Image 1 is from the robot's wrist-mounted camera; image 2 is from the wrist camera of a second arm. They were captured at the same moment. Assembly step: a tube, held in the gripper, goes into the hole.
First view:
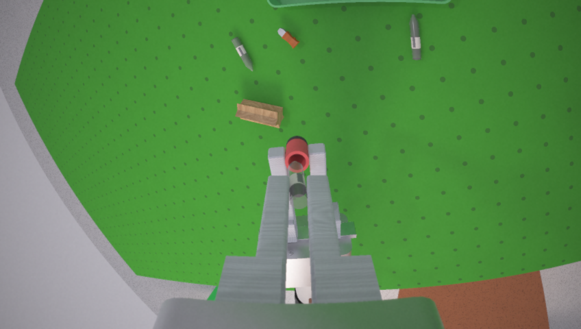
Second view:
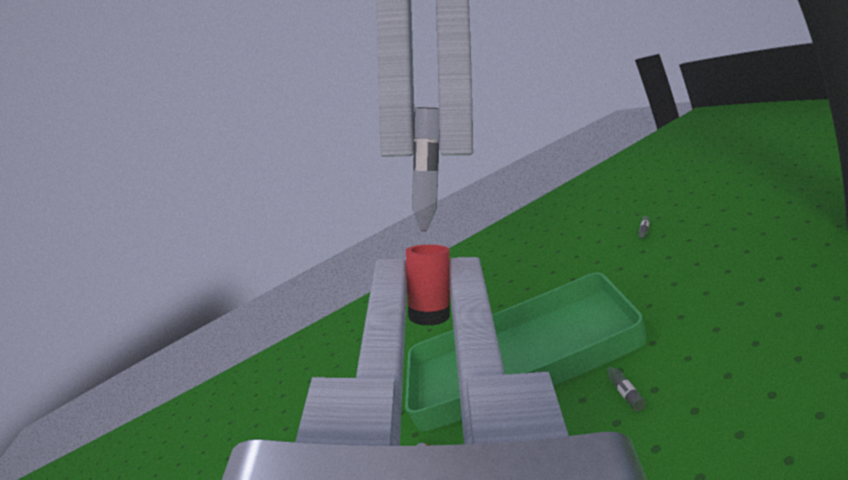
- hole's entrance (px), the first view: [297, 162]
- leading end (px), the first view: [294, 162]
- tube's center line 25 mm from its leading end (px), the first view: [296, 179]
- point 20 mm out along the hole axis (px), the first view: [297, 174]
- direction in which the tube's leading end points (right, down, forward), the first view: [-0.04, -0.45, 0.89]
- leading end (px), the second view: [423, 230]
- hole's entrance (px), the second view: [427, 249]
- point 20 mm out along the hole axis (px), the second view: [426, 202]
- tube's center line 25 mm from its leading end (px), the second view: [425, 171]
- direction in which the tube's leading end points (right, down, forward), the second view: [-0.03, 0.97, 0.23]
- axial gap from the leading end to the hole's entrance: 7 mm
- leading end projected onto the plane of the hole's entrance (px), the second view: [424, 247]
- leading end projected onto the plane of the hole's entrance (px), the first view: [294, 158]

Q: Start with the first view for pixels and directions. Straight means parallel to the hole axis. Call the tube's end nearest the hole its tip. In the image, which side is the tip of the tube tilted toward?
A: Left

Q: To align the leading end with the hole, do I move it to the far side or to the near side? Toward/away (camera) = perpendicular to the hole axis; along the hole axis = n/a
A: far side

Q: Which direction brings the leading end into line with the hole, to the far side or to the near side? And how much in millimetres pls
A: far side, 3 mm
